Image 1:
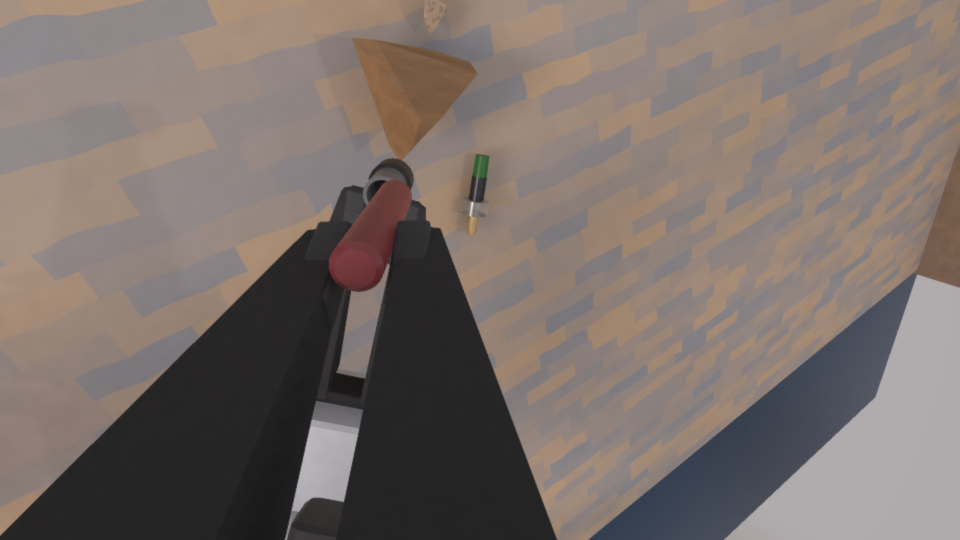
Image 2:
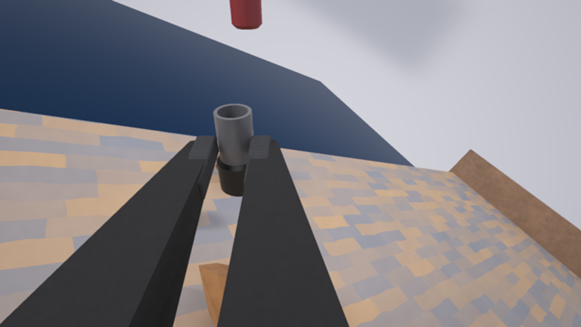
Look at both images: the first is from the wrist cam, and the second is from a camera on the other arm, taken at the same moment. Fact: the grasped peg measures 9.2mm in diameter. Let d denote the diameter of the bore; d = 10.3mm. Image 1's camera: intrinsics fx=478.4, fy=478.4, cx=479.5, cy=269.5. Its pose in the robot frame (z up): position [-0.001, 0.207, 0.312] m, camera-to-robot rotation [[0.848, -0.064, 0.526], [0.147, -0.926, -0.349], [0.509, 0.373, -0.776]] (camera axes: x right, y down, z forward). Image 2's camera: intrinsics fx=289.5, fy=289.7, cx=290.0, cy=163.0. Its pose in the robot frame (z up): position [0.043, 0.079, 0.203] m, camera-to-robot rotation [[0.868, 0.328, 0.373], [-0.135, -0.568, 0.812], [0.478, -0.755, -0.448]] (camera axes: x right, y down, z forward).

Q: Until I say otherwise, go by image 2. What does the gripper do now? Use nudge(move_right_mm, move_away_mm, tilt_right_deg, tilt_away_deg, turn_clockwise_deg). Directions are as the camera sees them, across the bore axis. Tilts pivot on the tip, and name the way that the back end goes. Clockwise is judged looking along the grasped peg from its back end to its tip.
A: nudge(-7.0, -6.0, 0, 0, 0)
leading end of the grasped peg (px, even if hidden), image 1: (395, 195)
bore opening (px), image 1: (382, 195)
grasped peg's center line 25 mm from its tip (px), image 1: (383, 218)
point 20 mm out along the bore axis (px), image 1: (372, 210)
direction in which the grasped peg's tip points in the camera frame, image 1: [-0.05, -0.36, 0.93]
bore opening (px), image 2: (232, 111)
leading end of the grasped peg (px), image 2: (247, 27)
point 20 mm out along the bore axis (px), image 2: (225, 48)
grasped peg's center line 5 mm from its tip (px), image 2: (246, 9)
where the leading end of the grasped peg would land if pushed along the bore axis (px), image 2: (252, 102)
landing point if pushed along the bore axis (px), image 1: (404, 179)
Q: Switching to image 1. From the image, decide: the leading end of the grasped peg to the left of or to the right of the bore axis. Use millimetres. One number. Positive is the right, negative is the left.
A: 7.6
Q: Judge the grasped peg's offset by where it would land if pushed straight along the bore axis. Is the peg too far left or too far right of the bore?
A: right
